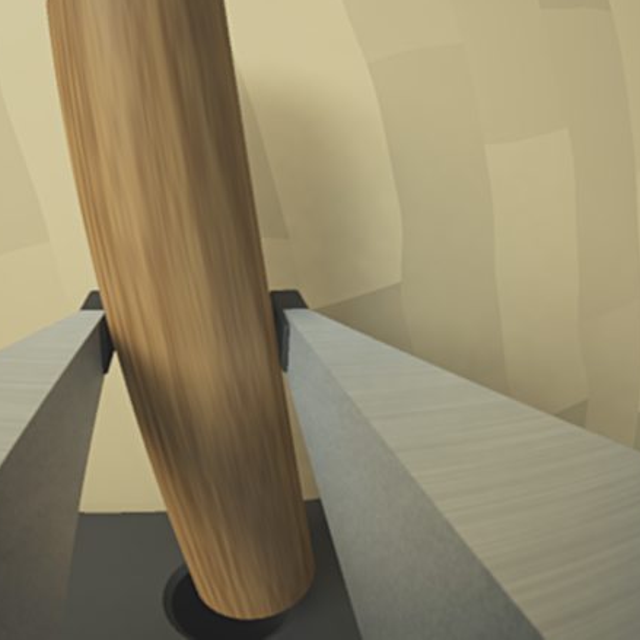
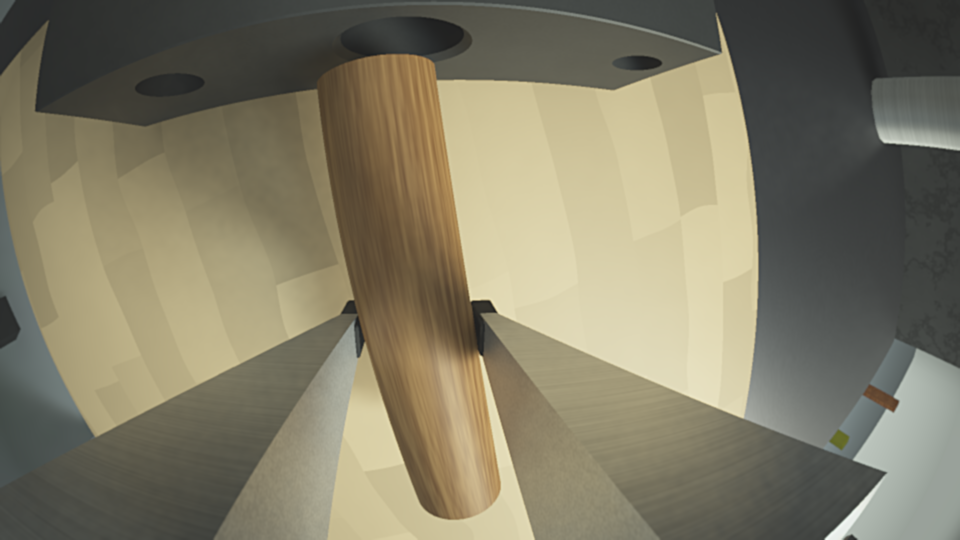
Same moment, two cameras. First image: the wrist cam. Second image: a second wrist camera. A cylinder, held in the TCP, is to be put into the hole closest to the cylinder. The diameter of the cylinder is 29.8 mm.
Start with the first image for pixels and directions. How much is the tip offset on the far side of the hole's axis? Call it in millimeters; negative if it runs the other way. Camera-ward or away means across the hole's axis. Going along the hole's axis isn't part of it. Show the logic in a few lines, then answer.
The first image: tip at (254, 571), hole at (230, 595)
The second image: tip at (375, 76), hole at (402, 45)
Let g be the gap along the axis, d the offset away from the first image's camera, and s the offset to the right in the first image
s ≈ 6.7 mm
In the first image it looks 5.2 mm out along the axis: 0.62 g + 0.78 d - 0.03 s = 5.2
In the second image it looks 7.7 mm out along the axis: 0.93 g + 0.37 d + 0.01 s = 7.7
Solving: g = 8.0 mm, d = 0.6 mm
=> 0.6

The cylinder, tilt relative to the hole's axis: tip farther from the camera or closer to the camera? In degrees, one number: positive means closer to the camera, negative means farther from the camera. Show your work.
Tip at (254, 571)
50 mm back along its center line: (212, 413)
If it were straight, that would be at (239, 408)
The difference has a component of 1.1 px closer to the camera
At about 2.63 px/mm, that's 1.1 / 2.63 = 0.4 mm
Its rear end leans asin(0.4 / 50) = 0° that way
=> 0

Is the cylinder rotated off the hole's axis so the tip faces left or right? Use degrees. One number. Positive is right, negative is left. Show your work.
Tip at (254, 571)
50 mm back along its center line: (212, 413)
If it were straight, that would be at (239, 408)
The difference has a component of 27.4 px left
At about 5.04 px/mm, that's 27.4 / 5.04 = 5.4 mm
Its rear end leans asin(5.4 / 50) = 6° that way, so its tip points right
=> 6
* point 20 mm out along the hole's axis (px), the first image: (223, 544)
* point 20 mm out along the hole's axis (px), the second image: (403, 119)
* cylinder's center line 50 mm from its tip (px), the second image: (406, 269)
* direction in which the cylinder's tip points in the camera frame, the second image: [-0.14, -0.96, -0.24]
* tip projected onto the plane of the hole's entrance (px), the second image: (375, 47)
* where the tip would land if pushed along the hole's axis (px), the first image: (256, 590)
